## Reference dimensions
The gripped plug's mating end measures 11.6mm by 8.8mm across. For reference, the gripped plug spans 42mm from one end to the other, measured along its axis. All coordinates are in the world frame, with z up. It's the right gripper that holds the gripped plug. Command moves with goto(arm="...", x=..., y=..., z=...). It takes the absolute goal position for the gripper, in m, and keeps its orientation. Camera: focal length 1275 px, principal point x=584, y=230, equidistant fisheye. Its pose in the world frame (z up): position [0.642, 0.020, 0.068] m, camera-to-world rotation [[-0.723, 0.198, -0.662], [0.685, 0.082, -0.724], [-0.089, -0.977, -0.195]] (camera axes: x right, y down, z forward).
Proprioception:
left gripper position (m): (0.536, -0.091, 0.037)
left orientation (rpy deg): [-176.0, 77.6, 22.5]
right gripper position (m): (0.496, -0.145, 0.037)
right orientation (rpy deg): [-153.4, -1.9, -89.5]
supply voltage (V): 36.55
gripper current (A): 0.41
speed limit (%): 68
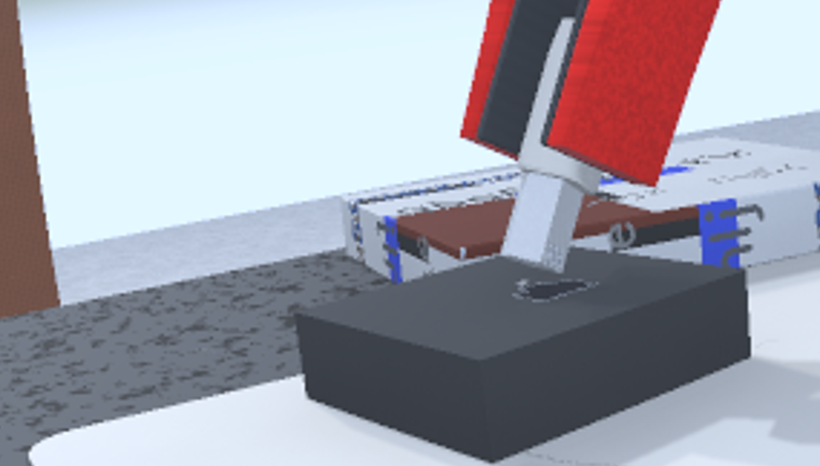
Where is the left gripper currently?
(0.536, -0.091, 0.037)
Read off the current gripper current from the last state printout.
0.41 A
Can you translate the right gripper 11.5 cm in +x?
goto(arm="right", x=0.611, y=-0.145, z=0.037)
